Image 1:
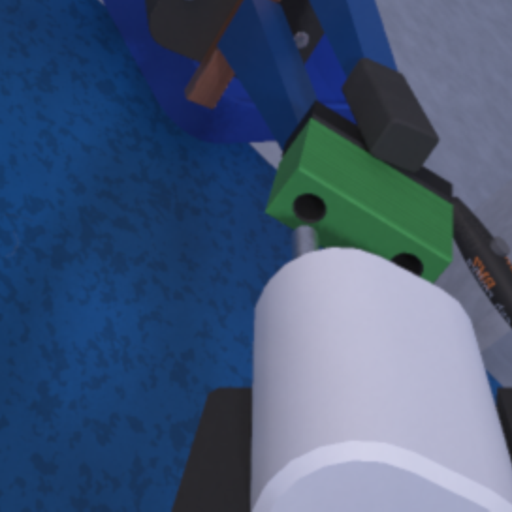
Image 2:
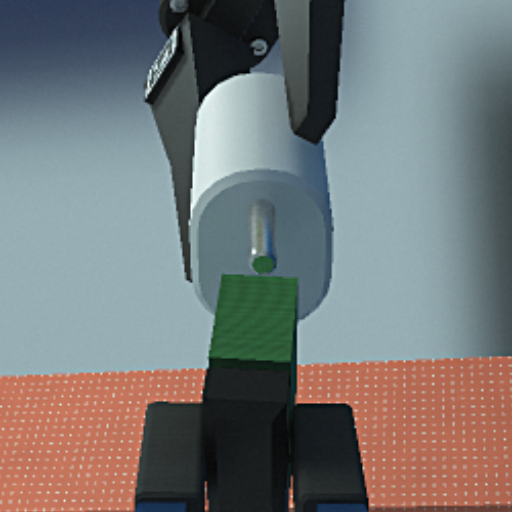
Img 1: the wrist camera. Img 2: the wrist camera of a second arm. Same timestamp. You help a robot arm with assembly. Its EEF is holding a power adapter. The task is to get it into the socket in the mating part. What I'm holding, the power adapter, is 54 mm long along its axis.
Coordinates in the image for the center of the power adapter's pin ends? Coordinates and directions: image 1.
(355, 262)

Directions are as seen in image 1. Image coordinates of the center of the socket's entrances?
(357, 237)

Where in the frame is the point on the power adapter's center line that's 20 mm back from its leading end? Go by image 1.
(366, 346)

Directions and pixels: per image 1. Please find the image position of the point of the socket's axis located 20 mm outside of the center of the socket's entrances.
(347, 316)

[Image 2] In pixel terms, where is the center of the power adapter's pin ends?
(263, 314)

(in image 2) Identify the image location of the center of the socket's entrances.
(260, 347)

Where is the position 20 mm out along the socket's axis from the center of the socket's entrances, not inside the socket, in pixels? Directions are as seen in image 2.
(271, 259)

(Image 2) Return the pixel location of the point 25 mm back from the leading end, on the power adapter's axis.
(260, 227)

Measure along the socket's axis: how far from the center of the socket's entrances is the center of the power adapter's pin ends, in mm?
7 mm

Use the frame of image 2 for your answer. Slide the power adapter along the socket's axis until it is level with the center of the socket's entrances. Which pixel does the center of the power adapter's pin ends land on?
(259, 347)

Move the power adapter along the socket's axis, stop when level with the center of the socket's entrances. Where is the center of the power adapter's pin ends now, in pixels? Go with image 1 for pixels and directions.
(358, 236)

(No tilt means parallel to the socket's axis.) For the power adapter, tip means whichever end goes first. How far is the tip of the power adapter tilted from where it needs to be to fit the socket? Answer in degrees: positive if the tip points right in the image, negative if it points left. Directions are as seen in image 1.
-9°

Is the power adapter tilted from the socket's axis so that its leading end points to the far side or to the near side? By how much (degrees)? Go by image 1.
2° to the far side

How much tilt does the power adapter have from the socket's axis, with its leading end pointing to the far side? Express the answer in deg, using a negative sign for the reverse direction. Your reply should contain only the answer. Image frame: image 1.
+2

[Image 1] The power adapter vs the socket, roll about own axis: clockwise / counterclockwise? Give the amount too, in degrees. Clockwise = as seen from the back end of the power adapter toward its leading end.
0°

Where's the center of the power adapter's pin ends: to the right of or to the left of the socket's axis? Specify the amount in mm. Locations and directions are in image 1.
0 mm

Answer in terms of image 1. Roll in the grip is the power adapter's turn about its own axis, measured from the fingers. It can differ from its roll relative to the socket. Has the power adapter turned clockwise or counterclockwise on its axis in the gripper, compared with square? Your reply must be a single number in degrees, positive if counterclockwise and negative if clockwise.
-31
